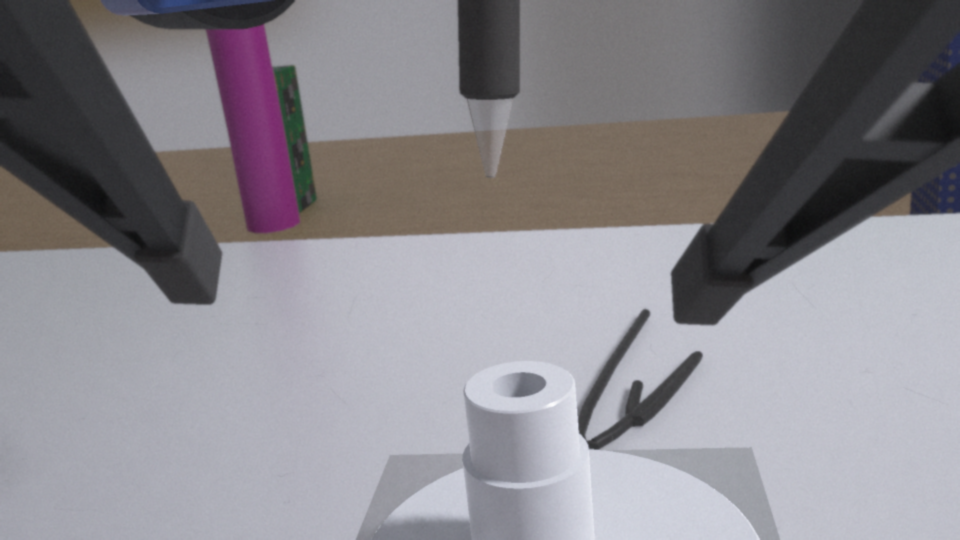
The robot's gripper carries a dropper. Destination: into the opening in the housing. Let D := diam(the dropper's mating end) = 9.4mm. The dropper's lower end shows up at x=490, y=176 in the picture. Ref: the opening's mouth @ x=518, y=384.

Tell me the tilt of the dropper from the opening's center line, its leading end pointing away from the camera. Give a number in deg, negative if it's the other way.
-3
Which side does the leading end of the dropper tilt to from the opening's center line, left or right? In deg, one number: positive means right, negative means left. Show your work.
Leading end at x=490, y=176
30 mm back along its center line: x=488, y=24
If it were straight, that would be at x=476, y=25
The difference has a component of 13.0 px right
At about 5.16 px/mm, that's 13.0 / 5.16 = 2.5 mm
Its top leans asin(2.5 / 30) = 5° that way, so its leading end points left
Answer: -5
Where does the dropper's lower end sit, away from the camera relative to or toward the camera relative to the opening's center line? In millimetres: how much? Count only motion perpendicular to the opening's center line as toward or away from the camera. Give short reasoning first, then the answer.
Leading end at x=490, y=176, opening at x=518, y=384
Gap along the axis ≈ 45.9 mm
Pushed straight in, it lands at x=510, y=378
Its miss has a component of 6.4 px away from the camera
Scale that way ≈ 2.05 px/mm
Offset = 6.4 / 2.05 = 3.1 mm
Answer: away, 3.1 mm
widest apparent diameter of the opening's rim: 55 px
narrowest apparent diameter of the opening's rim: 25 px
